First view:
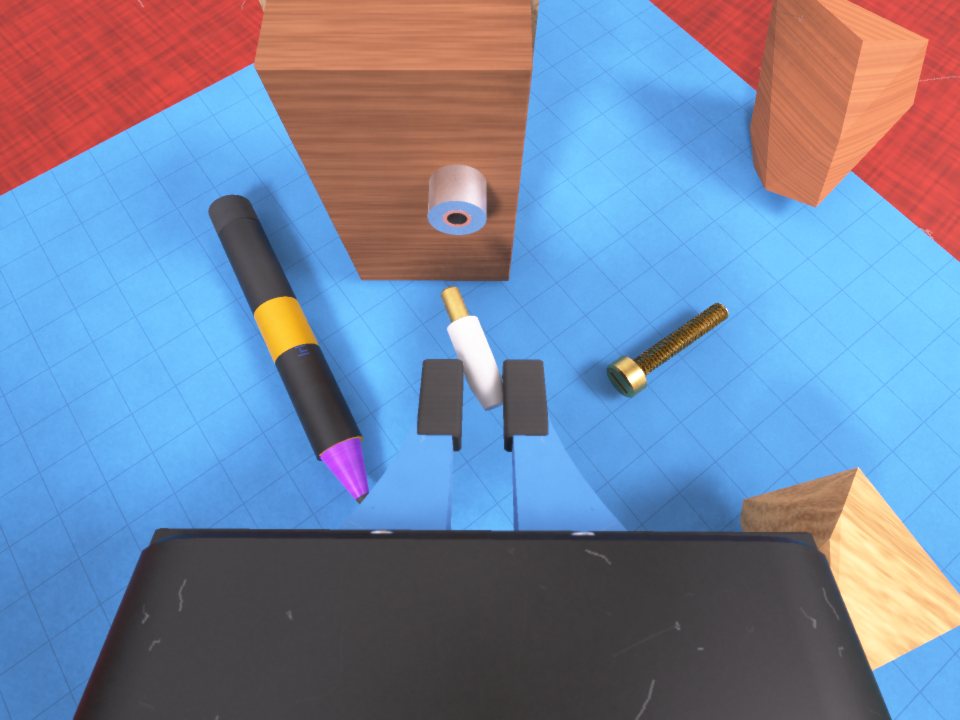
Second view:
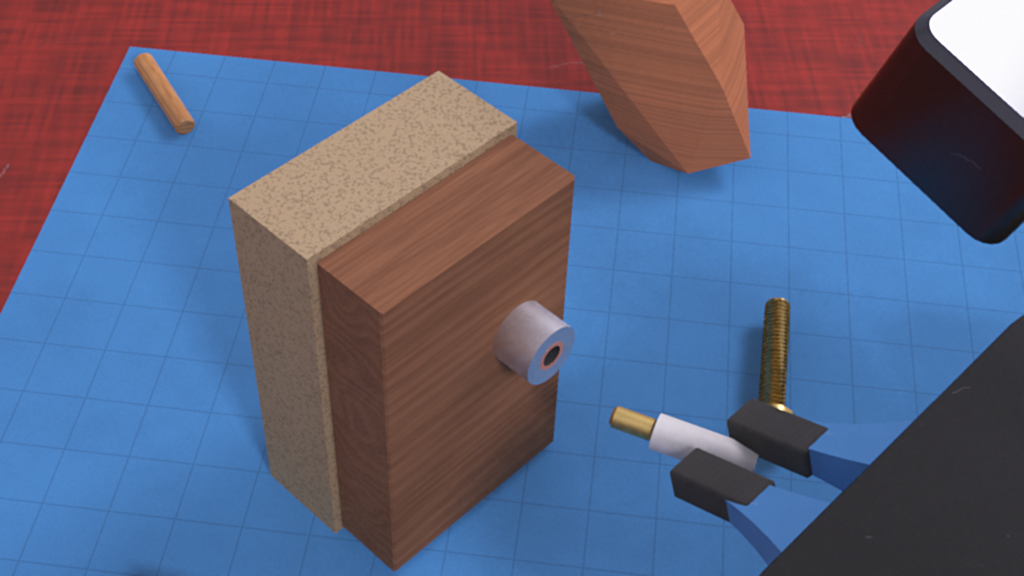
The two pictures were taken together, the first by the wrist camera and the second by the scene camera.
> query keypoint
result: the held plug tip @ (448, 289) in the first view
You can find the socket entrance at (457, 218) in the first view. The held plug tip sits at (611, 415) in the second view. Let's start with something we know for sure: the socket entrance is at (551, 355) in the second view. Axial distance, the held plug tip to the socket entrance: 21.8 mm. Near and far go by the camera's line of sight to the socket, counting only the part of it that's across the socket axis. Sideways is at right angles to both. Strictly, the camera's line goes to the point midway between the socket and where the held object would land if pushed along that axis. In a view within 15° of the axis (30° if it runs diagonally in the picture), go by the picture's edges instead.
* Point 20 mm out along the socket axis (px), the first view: (455, 280)
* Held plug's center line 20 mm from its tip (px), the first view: (474, 353)
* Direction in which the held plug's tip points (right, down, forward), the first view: [-0.36, -0.89, 0.27]
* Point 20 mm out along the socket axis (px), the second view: (612, 401)
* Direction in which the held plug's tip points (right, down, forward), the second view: [-0.92, -0.32, 0.23]
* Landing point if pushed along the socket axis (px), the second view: (545, 365)
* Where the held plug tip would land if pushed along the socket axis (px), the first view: (450, 222)
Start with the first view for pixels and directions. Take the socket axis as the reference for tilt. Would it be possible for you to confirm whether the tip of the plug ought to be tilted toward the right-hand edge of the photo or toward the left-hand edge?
It ought to be tilted toward the right-hand edge.
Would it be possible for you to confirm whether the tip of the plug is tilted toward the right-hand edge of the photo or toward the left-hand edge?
It is tilted toward the left-hand edge.
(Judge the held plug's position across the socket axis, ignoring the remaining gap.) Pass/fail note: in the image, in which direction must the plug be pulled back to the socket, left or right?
Right
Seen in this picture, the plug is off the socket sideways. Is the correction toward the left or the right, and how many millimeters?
Toward the right, 2 mm
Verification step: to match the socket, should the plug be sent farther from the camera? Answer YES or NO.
NO
